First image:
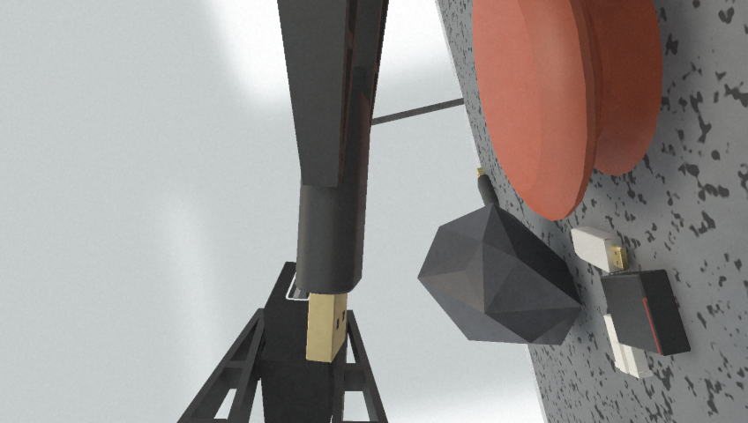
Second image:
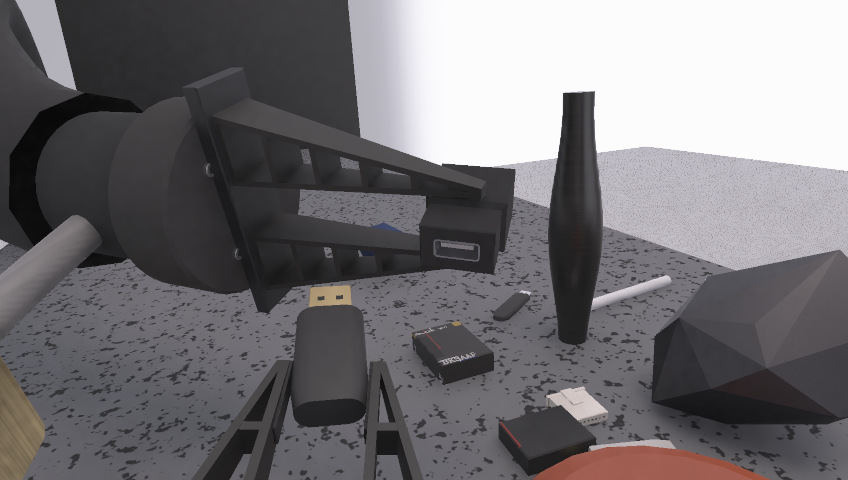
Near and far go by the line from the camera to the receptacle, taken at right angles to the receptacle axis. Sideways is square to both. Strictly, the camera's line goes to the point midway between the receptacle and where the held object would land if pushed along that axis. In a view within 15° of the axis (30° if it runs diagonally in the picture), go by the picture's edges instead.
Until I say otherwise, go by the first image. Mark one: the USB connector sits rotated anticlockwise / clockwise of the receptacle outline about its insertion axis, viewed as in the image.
clockwise
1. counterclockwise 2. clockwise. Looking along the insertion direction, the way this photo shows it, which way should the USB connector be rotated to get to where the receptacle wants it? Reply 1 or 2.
1
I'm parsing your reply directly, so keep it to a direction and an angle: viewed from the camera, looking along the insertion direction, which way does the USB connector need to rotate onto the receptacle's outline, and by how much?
counterclockwise 4°
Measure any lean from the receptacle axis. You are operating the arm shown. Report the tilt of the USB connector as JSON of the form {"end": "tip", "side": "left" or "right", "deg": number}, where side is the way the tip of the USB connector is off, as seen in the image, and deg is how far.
{"end": "tip", "side": "left", "deg": 4}
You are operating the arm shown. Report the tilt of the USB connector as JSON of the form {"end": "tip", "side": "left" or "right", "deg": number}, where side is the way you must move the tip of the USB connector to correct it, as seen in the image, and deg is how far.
{"end": "tip", "side": "right", "deg": 4}
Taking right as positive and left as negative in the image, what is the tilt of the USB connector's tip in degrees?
-4°
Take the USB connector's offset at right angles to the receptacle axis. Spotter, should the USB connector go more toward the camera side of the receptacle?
No
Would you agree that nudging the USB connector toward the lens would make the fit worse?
Yes
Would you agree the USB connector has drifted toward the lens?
Yes
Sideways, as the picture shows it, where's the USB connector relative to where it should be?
Too far right
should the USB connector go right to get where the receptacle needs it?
no
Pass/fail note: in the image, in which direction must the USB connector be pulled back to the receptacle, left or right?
Left
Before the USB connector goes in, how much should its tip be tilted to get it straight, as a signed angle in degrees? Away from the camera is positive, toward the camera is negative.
+22°
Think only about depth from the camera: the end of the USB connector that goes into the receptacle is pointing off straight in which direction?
Toward the camera
